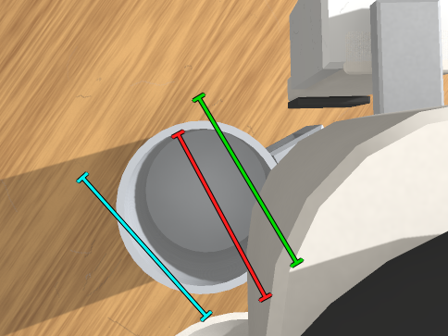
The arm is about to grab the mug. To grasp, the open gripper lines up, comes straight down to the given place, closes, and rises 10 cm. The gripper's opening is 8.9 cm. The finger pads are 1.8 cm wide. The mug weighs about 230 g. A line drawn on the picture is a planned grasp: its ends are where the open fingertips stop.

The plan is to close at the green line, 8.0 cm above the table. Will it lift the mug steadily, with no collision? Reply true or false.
true
